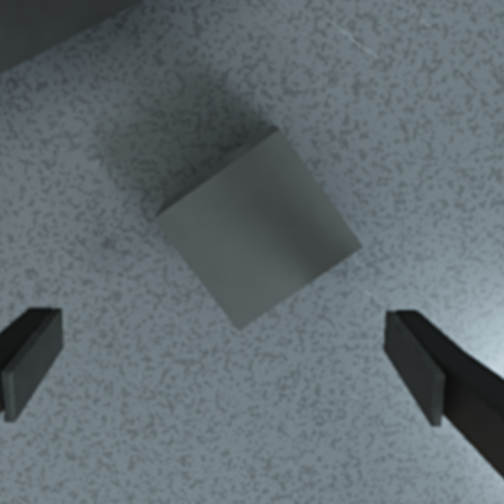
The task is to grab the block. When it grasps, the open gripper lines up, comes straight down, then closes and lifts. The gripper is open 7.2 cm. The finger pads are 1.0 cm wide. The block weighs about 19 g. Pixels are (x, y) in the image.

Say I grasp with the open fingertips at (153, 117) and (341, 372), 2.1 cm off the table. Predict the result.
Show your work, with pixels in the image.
Way in: clear.
Between the pads: nothing. They close 0.4 cm short of it.
Answer: The fingers miss it, and close on air.
